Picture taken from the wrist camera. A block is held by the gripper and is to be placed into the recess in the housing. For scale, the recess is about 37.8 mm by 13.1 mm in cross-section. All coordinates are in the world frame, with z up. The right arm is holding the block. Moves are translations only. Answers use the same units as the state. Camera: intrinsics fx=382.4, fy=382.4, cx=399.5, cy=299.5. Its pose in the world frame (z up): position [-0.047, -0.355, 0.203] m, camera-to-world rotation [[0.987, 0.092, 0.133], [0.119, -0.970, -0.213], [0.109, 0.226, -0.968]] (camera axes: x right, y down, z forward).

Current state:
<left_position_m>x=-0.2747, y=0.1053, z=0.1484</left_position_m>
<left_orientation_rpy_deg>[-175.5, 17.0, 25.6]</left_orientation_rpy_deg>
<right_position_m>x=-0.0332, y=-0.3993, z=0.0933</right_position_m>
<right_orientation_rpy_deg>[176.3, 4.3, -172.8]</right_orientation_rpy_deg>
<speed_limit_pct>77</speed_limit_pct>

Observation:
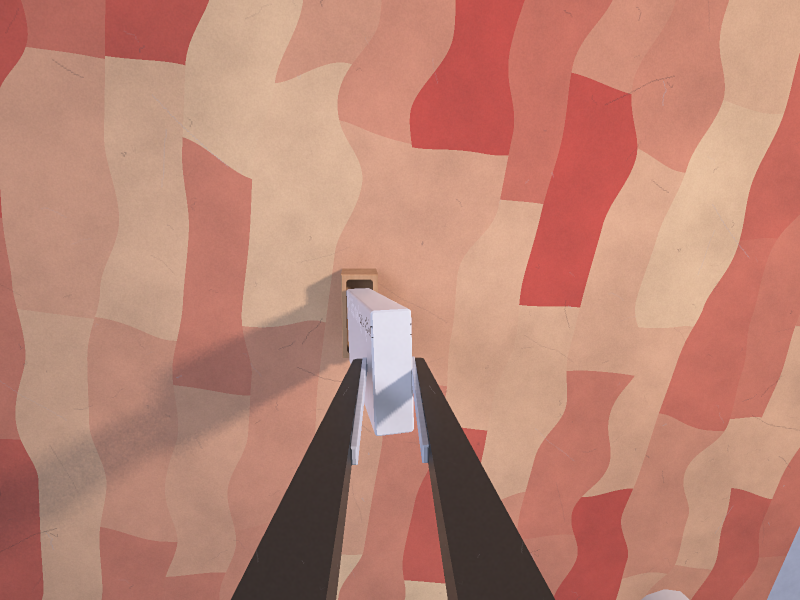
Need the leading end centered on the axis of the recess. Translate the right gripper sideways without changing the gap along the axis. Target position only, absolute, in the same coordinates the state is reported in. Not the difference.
x=-0.0335, y=-0.3959, z=0.0933
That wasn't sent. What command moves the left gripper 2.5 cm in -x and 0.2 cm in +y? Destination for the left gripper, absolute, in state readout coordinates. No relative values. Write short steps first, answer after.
Now at x=-0.2747, y=0.1053, z=0.1484
Move by x=-0.0250, y=0.0020, z=0.0000
x: -0.2747 - 0.0250 = -0.2997
y: 0.1053 + 0.0020 = 0.1073
z: 0.1484 + 0.0000 = 0.1484
Answer: x=-0.2997, y=0.1073, z=0.1484
